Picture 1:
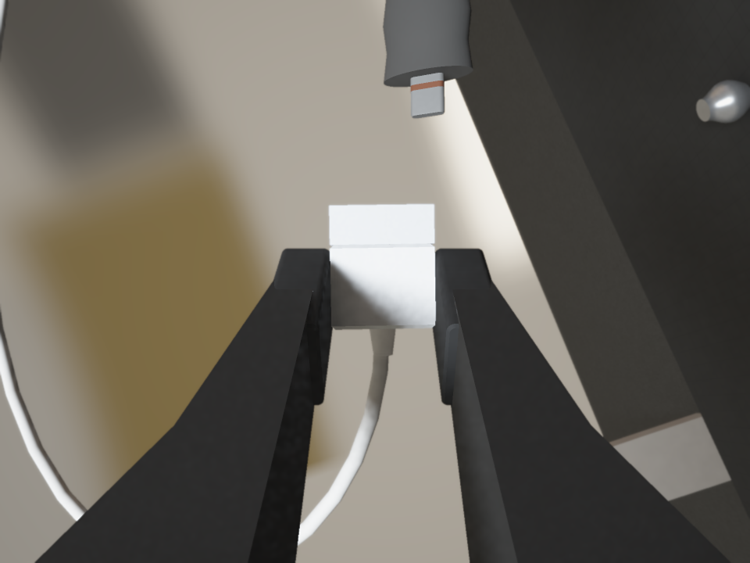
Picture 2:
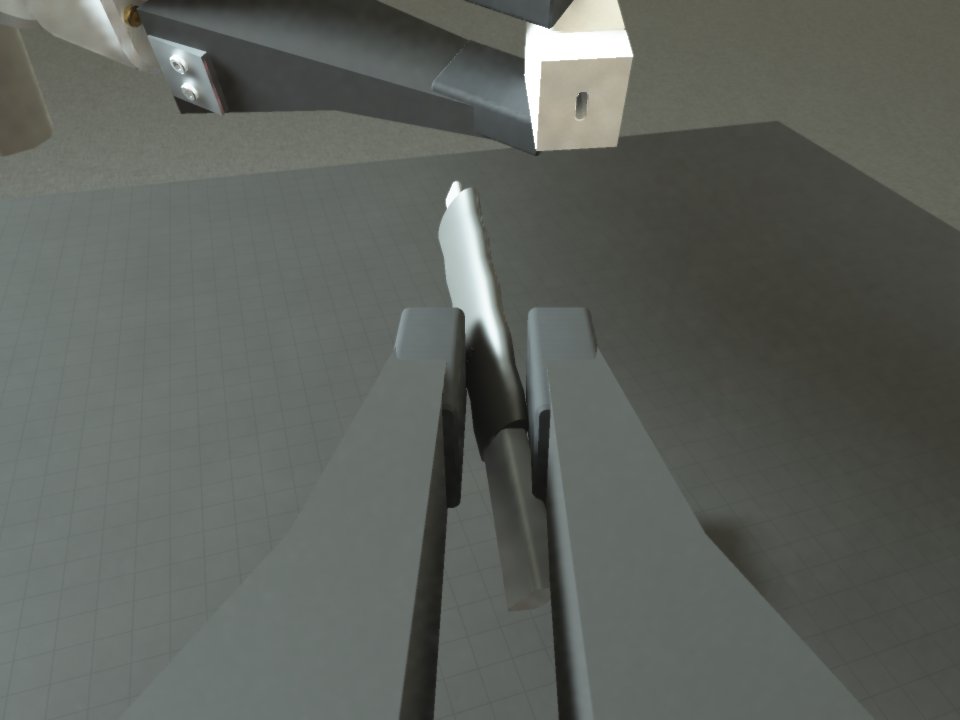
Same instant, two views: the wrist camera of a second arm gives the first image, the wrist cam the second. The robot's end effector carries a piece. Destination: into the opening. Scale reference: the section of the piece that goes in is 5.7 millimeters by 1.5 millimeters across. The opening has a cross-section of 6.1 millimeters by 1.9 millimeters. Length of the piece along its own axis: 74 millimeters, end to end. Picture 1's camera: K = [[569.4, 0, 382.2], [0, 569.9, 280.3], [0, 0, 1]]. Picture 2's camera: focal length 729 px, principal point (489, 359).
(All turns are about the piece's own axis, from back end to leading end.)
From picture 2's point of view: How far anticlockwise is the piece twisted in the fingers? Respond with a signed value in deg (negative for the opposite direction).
-21.6
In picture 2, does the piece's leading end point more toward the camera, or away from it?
away
